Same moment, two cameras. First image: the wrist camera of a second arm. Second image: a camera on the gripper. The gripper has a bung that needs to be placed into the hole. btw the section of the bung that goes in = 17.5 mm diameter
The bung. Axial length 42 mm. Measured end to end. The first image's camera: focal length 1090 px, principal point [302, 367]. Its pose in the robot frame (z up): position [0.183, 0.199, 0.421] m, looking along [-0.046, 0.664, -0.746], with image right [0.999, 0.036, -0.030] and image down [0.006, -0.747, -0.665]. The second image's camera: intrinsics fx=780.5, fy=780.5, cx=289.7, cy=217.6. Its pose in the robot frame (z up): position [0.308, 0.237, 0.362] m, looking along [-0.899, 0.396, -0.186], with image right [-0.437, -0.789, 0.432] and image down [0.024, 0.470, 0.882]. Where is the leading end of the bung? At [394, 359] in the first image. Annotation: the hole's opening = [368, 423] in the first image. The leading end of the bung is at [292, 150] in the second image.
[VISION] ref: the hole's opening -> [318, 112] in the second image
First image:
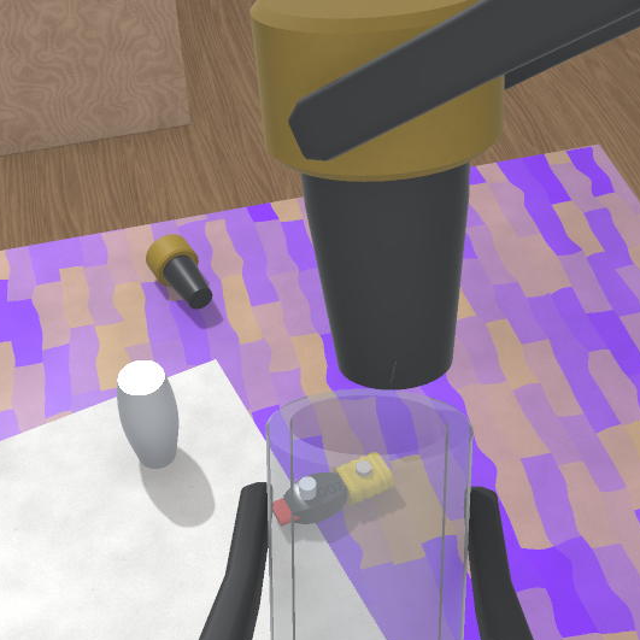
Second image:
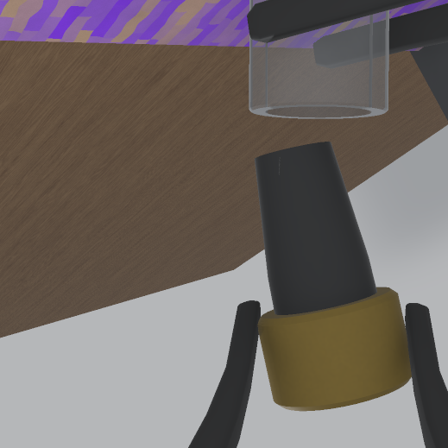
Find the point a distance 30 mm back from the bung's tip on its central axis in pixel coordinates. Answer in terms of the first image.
[381, 106]
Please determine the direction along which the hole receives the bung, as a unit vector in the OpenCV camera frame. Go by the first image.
[0.01, 0.94, 0.33]
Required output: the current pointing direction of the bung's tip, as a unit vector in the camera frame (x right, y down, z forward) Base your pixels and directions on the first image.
[0.09, 0.85, 0.52]
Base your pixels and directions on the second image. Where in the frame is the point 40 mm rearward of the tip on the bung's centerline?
[342, 379]
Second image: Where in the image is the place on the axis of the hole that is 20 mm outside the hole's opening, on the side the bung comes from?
[317, 228]
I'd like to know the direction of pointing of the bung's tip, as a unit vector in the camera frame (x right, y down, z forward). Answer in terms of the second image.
[-0.21, -0.98, 0.00]
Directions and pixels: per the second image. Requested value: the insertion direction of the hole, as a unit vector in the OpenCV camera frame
[0.01, -1.00, -0.03]
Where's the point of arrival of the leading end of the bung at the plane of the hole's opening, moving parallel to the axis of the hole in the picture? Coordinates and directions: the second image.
[292, 111]
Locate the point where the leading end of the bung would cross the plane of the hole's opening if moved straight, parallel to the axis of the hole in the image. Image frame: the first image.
[393, 412]
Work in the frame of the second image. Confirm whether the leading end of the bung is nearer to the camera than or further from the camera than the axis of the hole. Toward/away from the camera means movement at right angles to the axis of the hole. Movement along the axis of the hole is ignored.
nearer
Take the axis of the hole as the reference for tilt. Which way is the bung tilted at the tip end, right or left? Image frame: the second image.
Left
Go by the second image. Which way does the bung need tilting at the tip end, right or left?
Right
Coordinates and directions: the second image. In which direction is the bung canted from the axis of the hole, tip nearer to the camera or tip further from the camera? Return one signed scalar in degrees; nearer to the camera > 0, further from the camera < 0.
-1.5
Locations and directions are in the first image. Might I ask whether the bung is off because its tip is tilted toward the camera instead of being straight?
No
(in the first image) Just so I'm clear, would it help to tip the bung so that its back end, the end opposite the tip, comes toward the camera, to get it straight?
No
